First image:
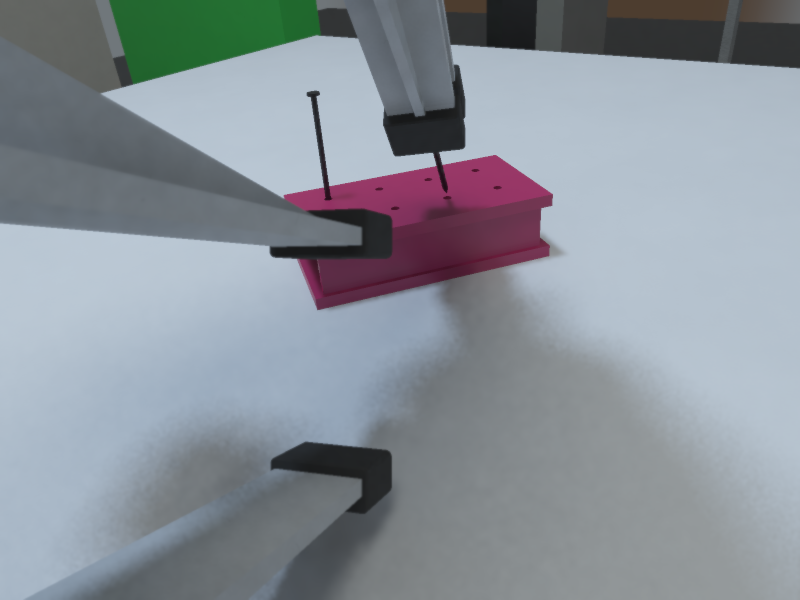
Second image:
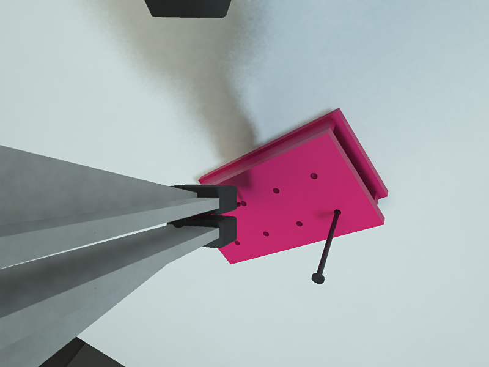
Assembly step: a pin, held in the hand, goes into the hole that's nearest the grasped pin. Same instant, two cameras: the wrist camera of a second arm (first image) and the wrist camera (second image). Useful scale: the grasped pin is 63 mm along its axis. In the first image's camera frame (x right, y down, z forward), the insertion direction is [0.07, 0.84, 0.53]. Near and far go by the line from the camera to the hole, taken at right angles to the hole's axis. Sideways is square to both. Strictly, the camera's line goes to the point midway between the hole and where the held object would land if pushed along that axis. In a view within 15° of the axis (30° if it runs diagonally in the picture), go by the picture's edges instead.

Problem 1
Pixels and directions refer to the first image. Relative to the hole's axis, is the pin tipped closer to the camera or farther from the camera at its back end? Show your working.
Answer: If it were straight, the pin would be seen about 67° from end-on
It's seen about 37° from end-on
Its back end leans 67 - 37 = 30° closer to the camera, so its tip points farther from the camera
Answer: closer
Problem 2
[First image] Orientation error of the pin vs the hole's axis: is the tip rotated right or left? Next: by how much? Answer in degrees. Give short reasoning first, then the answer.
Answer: Tip at (446, 192)
20 mm back along its center line: (437, 159)
If it were straight, that would be at (444, 141)
The difference has a component of 7.5 px left
At about 2.8 px/mm, that's 7.5 / 2.8 = 2.7 mm
Its back end leans asin(2.7 / 20) = 8° that way, so its tip points right
Answer: 8° right
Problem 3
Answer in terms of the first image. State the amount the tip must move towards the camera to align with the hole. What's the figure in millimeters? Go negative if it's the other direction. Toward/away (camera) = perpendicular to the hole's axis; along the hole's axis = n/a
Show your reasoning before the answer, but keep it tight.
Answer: The first image: tip at (446, 192), hole at (447, 197)
The second image: tip at (240, 203), hole at (243, 203)
Let g be the gap along the axis, d the offset away from the first image's camera, and s the offset to the right in the first image
s ≈ -0.2 mm
In the first image it looks 1.8 mm out along the axis: 0.92 g + 0.39 d = 1.8
In the second image it looks -1.0 mm across the axis (right is positive): 0.66 d - 0.75 s = -1.0
Solving: g = 2.7 mm, d = -1.7 mm
Answer: -1.7
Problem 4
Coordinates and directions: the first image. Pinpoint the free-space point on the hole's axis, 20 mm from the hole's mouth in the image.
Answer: (445, 147)
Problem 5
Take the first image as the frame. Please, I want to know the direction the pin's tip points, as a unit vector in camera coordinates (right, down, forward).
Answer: [0.22, 0.45, 0.87]
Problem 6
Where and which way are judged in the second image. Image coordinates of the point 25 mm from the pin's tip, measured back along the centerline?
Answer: (221, 209)
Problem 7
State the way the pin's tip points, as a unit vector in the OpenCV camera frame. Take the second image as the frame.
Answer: [0.34, -0.03, 0.94]
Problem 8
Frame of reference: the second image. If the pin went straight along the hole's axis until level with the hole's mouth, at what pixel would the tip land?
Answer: (242, 200)
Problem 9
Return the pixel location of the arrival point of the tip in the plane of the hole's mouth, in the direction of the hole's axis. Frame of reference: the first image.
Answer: (446, 199)
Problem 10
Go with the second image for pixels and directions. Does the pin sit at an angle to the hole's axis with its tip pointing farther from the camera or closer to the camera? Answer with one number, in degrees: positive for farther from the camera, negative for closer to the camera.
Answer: 29
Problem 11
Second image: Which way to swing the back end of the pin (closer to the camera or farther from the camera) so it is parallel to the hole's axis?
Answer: farther
